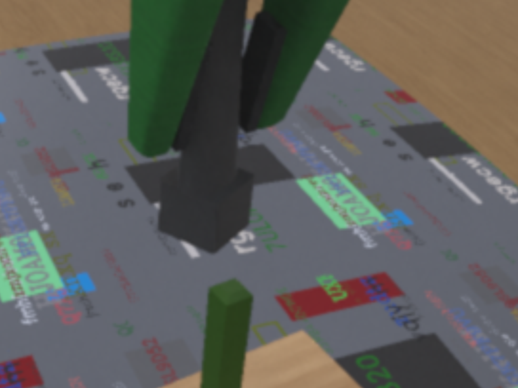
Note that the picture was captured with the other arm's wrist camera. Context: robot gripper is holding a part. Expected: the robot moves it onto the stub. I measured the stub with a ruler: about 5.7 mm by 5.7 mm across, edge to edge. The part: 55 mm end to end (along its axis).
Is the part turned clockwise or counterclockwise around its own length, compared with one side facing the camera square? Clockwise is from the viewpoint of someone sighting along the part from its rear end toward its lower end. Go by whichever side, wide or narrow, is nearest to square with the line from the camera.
clockwise
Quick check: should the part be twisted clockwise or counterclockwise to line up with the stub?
clockwise
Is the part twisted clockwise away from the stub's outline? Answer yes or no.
No
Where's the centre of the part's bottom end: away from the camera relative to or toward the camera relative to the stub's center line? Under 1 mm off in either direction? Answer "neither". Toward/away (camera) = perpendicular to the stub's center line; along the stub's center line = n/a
toward
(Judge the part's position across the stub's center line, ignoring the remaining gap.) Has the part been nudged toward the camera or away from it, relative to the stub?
Toward it
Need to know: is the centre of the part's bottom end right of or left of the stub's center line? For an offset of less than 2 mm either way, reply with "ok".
left
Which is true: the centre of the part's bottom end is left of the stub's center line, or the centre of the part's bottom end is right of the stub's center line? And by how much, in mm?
left, 5.5 mm
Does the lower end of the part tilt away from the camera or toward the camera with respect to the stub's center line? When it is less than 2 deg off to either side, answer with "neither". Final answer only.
neither
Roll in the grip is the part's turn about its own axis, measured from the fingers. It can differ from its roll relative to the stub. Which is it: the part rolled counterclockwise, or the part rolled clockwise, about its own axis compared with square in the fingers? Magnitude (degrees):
counterclockwise, 23 deg
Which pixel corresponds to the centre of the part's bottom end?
(203, 227)
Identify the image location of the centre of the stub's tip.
(231, 286)
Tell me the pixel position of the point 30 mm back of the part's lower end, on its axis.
(216, 57)
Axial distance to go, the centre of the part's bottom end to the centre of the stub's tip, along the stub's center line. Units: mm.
14.7 mm
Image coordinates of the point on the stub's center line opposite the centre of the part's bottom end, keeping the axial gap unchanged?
(238, 217)
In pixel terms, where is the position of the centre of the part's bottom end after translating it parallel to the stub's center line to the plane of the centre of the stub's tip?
(198, 297)
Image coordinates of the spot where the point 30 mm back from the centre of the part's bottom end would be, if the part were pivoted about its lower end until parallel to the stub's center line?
(216, 57)
